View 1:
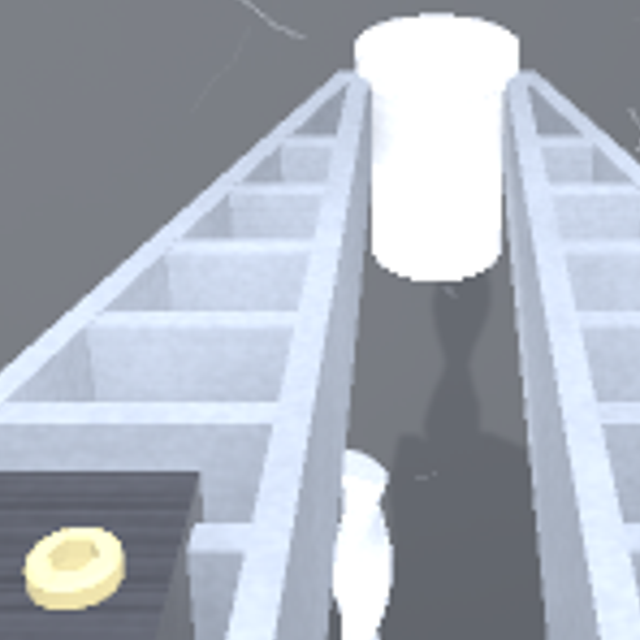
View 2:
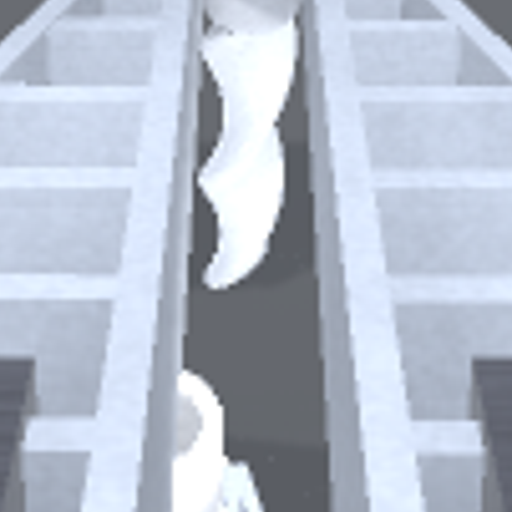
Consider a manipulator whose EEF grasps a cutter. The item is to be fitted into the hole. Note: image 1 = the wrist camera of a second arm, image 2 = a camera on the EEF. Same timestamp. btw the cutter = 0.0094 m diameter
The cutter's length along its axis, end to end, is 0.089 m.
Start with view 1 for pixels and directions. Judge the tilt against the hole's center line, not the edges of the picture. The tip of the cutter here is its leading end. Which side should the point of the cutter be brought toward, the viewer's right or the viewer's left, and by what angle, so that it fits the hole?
The viewer's left, 2°

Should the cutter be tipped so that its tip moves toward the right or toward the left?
Its tip should move toward the left.

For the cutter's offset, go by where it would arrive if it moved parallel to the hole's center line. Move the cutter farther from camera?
No

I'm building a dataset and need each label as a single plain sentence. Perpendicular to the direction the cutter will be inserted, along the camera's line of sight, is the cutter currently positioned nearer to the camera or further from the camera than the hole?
It is positioned further from the camera.

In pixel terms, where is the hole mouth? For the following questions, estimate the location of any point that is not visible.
[436, 249]

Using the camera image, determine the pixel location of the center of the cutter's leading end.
[359, 466]

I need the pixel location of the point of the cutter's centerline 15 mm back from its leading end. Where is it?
[358, 551]

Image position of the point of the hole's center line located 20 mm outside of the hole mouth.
[435, 385]

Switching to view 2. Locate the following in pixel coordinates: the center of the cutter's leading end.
[236, 261]

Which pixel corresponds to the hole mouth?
[165, 420]

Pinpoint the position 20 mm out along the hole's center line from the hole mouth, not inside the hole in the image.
[158, 351]

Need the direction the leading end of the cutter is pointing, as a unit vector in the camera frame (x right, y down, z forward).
[-0.02, 0.66, 0.75]

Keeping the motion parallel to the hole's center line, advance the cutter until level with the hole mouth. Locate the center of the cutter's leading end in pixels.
[238, 392]

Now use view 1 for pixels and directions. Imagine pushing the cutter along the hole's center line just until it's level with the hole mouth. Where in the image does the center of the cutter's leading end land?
[353, 235]
